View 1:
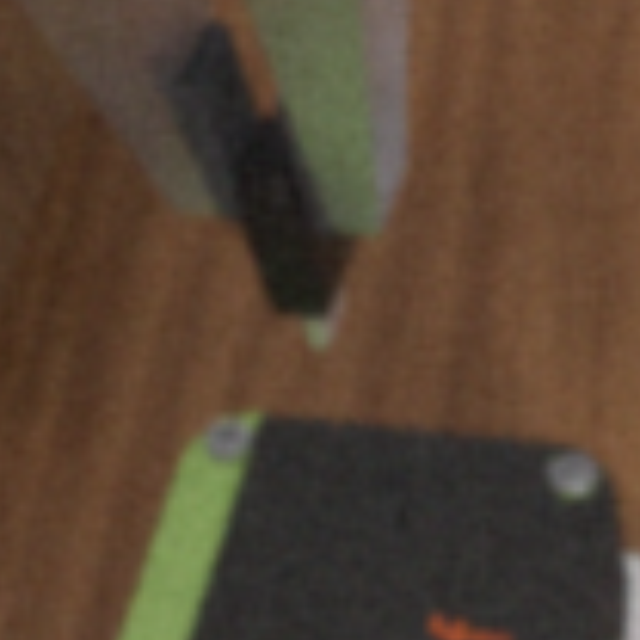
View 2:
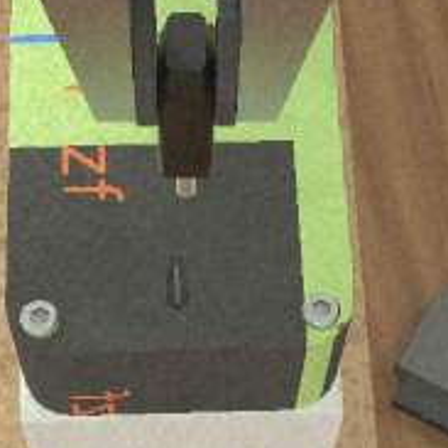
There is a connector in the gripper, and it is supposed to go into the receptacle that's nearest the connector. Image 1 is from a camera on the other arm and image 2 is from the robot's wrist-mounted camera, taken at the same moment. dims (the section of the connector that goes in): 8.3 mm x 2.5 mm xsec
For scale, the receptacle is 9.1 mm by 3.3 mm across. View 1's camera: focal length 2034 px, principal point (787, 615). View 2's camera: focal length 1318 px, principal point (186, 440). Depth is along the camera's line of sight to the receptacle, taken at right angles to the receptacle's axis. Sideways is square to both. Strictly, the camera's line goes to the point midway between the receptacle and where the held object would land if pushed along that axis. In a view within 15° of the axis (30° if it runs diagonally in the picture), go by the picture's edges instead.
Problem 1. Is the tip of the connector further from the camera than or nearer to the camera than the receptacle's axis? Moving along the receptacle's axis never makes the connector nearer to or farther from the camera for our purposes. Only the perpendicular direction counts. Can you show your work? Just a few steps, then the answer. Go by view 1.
View 1: tip at (328, 318), receptacle at (393, 504)
View 2: tip at (186, 171), receptacle at (176, 282)
Let g be the gap along the axis, d the offset away from view 1's camera, and s the offset to the right in view 1
s ≈ -0.5 mm
In view 1 it looks 20.9 mm out along the axis: 0.58 g + 0.82 d = 20.9
In view 2 it looks 14.3 mm out along the axis: 0.47 g - 0.77 d - 0.42 s = 14.3
Solving: g = 33.2 mm, d = 2.0 mm
Final answer: Further
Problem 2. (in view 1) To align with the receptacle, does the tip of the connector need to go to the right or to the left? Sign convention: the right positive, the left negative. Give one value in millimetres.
0.5
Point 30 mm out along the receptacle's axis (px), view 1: (343, 350)
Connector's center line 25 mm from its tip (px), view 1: (274, 154)
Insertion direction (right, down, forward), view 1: [0.01, 0.51, 0.86]
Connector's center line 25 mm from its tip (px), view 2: (186, 48)
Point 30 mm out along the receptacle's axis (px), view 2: (175, 175)
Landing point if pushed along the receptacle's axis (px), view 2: (186, 290)
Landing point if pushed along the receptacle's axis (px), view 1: (385, 492)
